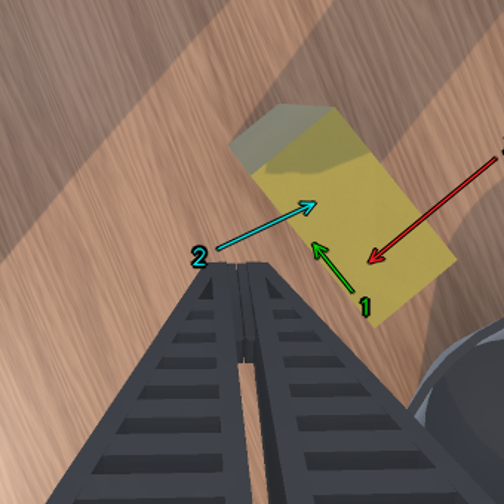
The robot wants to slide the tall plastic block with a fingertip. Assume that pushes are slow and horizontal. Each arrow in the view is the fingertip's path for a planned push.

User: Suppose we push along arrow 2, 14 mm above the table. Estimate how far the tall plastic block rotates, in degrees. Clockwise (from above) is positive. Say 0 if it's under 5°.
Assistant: -38
